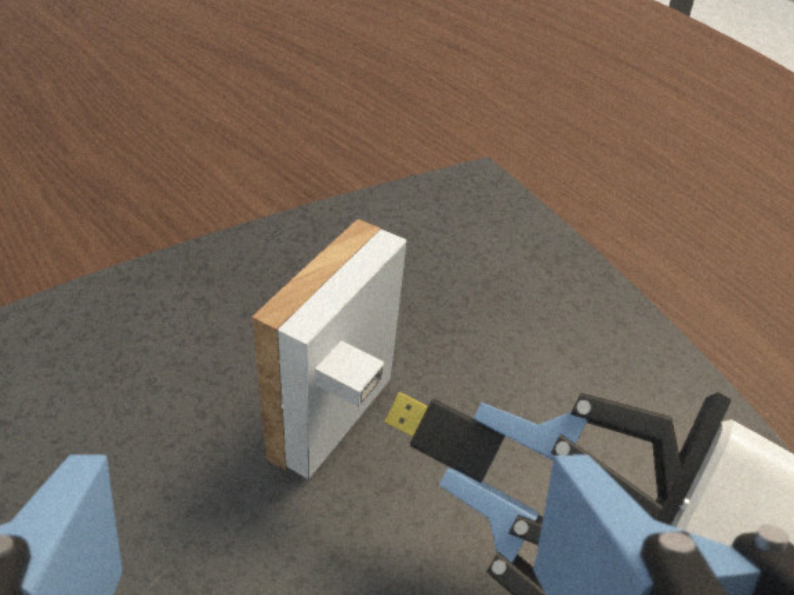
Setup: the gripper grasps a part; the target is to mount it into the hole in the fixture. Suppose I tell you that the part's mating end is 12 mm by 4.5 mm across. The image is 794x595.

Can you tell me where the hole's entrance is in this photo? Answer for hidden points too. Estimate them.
[371, 385]
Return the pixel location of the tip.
[392, 407]
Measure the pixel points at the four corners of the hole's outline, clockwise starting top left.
[381, 369], [380, 378], [361, 400], [362, 391]
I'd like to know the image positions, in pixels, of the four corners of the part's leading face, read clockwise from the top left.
[398, 391], [400, 392], [386, 422], [383, 421]
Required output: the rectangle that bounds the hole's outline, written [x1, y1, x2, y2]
[361, 369, 381, 400]
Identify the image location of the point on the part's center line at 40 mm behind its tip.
[491, 458]
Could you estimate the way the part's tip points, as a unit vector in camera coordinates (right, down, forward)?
[-0.85, -0.45, 0.29]
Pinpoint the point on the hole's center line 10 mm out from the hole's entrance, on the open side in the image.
[395, 397]
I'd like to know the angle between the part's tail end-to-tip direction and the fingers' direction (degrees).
5 degrees
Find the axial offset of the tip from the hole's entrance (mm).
11 mm
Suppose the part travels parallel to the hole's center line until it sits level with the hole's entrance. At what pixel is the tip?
[366, 393]
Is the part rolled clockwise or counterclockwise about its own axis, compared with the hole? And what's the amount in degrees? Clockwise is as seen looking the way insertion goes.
Counterclockwise, 39 degrees
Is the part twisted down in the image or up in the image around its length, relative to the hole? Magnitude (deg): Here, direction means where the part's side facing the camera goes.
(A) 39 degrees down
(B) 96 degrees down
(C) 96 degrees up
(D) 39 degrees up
A
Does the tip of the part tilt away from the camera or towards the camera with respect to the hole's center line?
Towards
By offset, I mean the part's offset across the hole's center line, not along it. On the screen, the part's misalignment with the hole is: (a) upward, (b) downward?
(b) downward
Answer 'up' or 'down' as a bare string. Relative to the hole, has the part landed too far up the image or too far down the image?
down
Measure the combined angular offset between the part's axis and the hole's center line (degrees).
5 degrees
